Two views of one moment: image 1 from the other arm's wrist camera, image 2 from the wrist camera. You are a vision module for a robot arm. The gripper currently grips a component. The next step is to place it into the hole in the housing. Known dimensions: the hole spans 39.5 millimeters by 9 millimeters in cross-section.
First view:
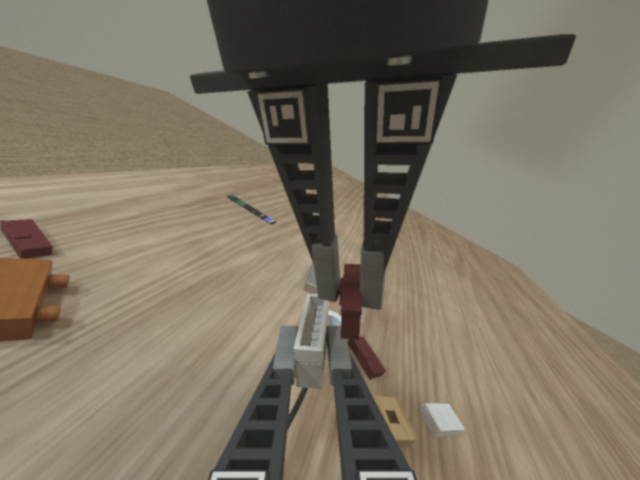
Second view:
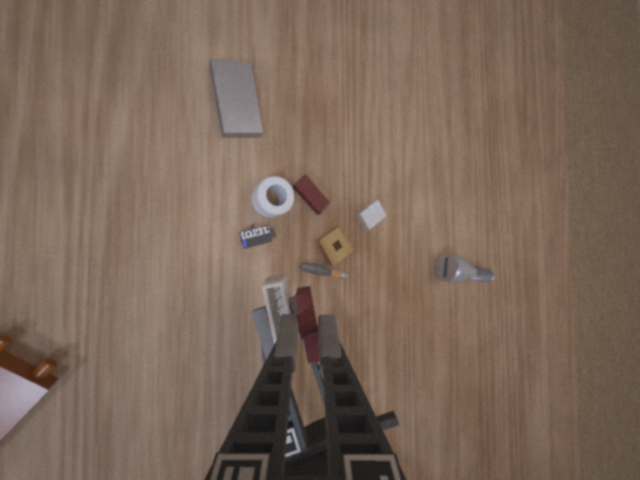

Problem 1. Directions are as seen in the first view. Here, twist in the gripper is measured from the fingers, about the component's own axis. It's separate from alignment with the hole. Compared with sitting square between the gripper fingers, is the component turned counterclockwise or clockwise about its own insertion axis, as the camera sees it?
Counterclockwise
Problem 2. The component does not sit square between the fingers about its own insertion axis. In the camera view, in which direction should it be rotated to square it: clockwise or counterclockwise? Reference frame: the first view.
Clockwise
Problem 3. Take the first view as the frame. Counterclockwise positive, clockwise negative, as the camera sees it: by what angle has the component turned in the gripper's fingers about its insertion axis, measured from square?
11.0°
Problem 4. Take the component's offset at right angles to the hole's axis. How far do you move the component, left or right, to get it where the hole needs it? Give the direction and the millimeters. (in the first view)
19.6 mm left
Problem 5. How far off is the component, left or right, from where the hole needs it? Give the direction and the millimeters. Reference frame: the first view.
19.6 mm right
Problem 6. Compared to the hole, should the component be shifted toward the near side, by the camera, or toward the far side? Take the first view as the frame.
Toward the far side, 2.4 mm.
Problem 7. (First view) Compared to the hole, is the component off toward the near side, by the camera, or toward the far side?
Toward the near side, 2.4 mm.
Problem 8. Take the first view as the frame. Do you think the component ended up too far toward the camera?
Yes
